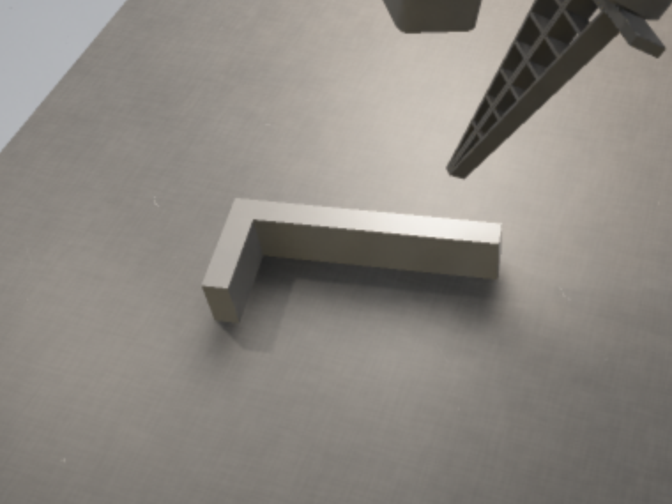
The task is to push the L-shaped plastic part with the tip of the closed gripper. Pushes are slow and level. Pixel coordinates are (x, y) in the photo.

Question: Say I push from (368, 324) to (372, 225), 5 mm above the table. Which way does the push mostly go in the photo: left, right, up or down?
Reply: up

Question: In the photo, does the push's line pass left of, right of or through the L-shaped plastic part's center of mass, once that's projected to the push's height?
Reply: Right of it

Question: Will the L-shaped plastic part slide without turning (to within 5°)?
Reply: No
